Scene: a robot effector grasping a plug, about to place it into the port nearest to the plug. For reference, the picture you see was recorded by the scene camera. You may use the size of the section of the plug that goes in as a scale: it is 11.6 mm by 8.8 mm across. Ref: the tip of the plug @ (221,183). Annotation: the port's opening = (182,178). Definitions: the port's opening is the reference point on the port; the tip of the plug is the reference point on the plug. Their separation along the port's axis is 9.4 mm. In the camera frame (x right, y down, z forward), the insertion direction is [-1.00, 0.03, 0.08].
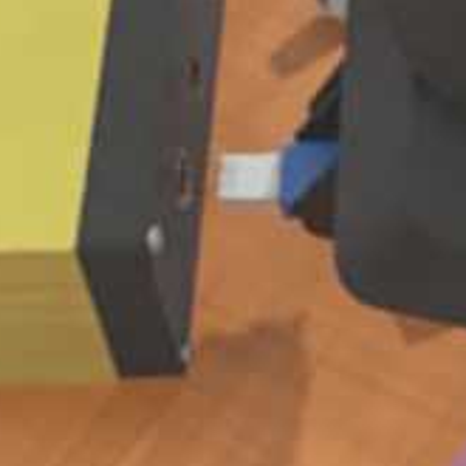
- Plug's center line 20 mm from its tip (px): (303,181)
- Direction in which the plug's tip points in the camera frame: [-1.00, 0.03, 0.08]
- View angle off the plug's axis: 80 deg
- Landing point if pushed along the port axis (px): (183,184)
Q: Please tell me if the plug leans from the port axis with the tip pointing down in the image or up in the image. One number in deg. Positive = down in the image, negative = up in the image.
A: 0
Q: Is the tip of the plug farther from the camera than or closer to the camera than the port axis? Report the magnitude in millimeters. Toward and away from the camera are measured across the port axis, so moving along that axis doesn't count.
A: Unclear from this view: somewhere between 3.0 mm closer and 13.0 mm farther. I'd look again from closer, or from another side.
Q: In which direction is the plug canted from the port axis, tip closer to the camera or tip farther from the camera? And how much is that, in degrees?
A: 0 deg
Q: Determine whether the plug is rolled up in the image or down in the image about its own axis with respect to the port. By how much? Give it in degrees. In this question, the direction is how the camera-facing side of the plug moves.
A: Can't tell exactly from this view: probably between 4 deg down and 32 deg down. I'd look again from closer, or from another side.
